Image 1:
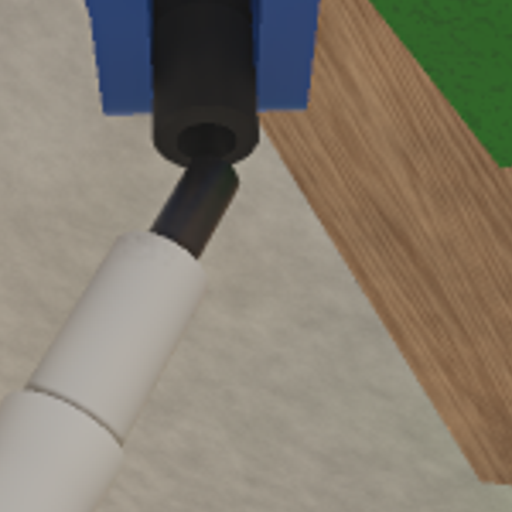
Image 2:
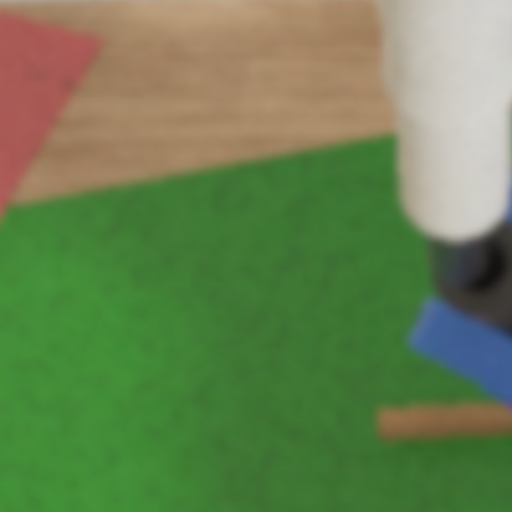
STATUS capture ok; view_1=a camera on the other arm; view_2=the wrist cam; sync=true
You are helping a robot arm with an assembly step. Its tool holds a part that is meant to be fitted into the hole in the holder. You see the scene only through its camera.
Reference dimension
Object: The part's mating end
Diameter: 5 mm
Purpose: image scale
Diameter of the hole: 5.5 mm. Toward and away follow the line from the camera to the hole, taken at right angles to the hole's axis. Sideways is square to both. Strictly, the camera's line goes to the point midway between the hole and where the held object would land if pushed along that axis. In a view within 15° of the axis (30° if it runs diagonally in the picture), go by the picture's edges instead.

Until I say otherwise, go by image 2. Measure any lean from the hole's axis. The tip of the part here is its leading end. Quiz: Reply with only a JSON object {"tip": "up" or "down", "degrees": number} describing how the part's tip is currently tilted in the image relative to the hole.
{"tip": "down", "degrees": 25.9}
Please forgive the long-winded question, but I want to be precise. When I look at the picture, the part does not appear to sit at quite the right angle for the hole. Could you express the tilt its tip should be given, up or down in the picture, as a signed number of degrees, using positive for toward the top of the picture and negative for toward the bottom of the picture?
+25.9°
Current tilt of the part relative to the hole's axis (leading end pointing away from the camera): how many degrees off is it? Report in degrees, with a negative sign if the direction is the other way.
3.7
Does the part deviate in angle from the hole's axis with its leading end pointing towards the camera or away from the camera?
away
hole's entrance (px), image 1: [206, 141]
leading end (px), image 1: [215, 173]
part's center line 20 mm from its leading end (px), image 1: [114, 346]
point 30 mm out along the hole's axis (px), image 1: [215, 455]
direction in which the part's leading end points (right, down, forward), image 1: [0.41, -0.71, 0.58]
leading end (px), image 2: [456, 261]
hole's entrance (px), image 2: [479, 263]
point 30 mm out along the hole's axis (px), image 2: [363, 196]
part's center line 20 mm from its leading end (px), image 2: [453, 134]
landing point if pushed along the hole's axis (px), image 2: [466, 266]
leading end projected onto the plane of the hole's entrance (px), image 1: [214, 148]
